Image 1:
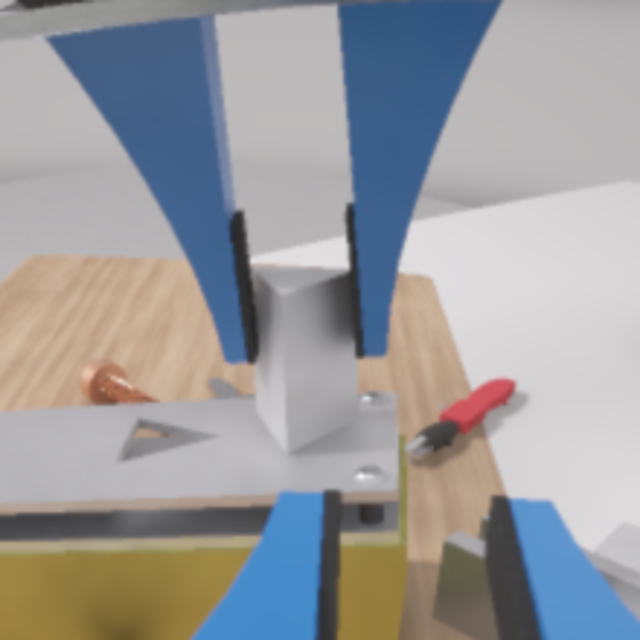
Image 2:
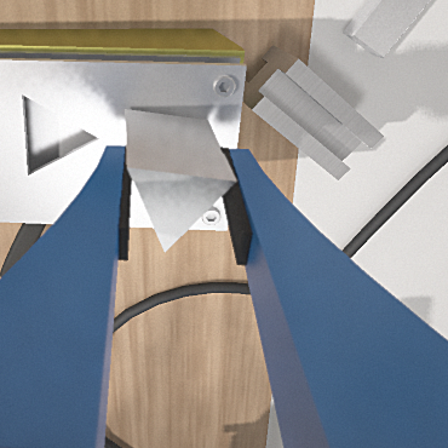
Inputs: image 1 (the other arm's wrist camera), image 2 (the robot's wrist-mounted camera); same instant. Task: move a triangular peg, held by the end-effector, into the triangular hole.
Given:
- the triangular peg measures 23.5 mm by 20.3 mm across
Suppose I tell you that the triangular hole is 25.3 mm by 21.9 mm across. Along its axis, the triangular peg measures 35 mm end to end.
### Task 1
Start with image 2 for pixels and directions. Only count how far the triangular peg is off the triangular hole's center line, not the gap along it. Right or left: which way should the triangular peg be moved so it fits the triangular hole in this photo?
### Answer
left

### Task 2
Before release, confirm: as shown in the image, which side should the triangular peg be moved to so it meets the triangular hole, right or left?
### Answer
Left

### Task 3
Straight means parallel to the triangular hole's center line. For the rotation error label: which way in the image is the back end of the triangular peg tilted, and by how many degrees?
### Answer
Right, 3.5°

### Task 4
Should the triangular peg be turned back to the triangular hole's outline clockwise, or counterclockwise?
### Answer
clockwise

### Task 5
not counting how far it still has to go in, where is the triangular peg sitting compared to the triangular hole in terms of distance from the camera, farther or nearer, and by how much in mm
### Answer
nearer, 8 mm
